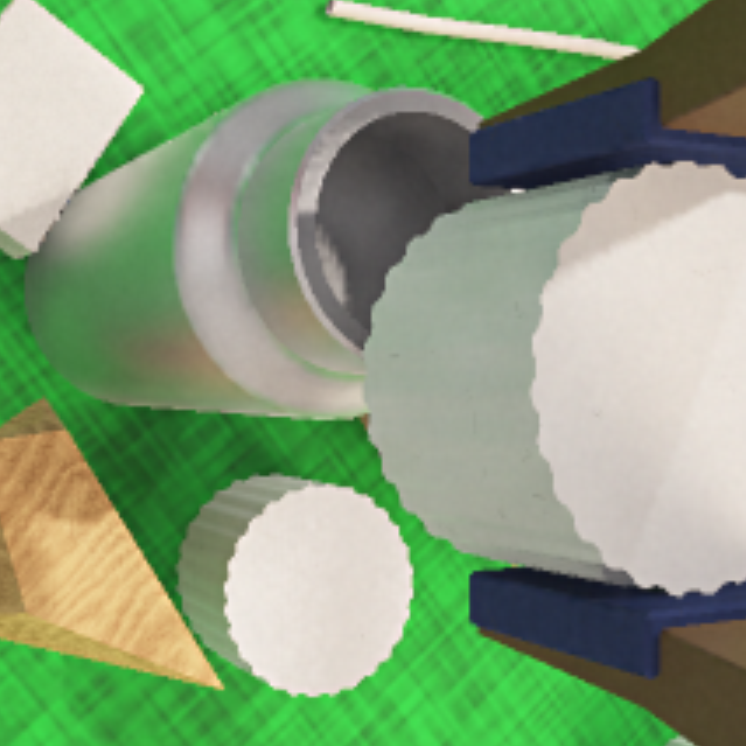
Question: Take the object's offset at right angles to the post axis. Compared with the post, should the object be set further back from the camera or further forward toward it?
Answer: Further forward

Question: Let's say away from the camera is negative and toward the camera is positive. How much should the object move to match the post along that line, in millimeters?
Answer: +4.4 mm

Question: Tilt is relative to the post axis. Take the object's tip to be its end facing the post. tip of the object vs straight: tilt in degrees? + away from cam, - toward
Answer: -5°

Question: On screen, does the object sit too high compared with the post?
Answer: No

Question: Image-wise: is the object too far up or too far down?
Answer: Too far down
